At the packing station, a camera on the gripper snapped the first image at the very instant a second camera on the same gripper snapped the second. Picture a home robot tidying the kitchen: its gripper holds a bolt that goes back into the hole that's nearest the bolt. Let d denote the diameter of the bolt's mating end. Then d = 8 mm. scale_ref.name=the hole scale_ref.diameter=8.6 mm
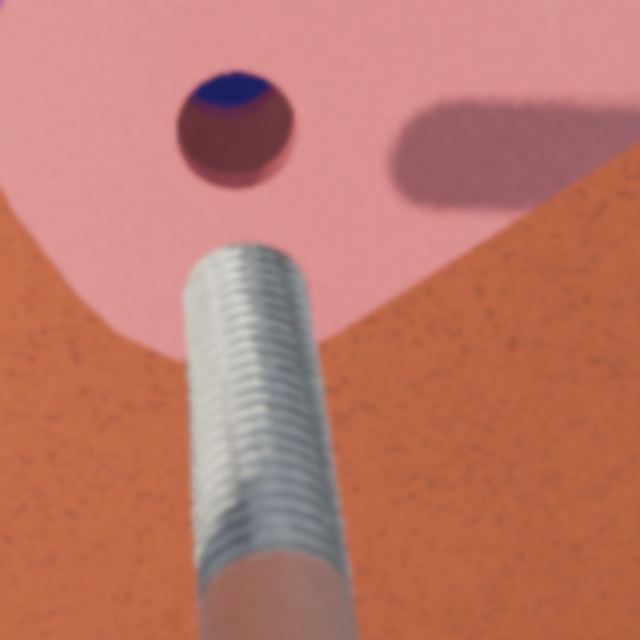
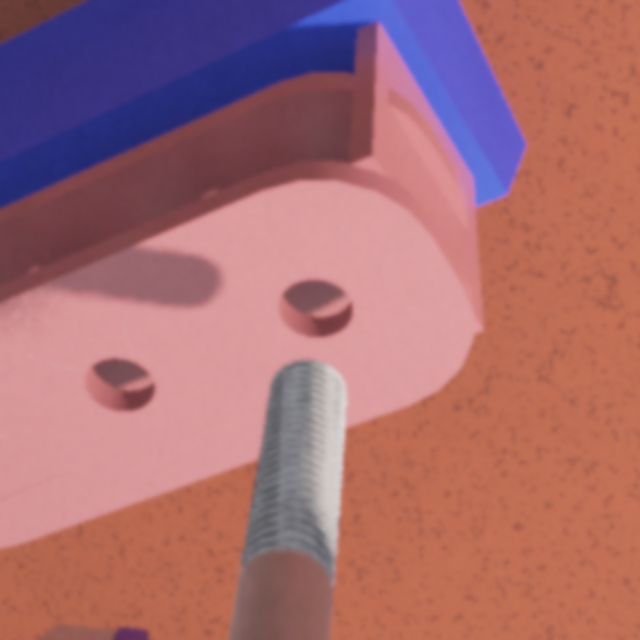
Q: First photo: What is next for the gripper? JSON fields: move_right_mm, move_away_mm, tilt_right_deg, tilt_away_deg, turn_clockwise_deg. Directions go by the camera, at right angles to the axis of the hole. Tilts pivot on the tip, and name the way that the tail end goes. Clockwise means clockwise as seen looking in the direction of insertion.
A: {"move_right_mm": 0.4, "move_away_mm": -5.1, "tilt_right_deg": 0, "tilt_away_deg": -12, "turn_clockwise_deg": 0}
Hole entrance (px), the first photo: (236, 131)
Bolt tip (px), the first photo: (246, 292)
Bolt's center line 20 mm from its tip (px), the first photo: (265, 491)
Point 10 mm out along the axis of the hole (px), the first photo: (240, 172)
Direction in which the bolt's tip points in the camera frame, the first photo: [-0.03, -0.59, 0.81]
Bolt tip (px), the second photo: (308, 391)
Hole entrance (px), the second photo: (315, 308)
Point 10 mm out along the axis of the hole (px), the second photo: (310, 369)
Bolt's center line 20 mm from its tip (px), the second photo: (293, 515)
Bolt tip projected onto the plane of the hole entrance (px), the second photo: (318, 273)
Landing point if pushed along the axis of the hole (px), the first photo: (238, 201)

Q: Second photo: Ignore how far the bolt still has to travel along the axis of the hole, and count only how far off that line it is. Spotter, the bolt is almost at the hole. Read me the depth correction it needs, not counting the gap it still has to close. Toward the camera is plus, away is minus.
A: -5.1 mm

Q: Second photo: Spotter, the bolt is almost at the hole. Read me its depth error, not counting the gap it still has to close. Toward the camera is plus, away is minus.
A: +5.1 mm

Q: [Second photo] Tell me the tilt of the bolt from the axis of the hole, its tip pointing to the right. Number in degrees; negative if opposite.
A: 1
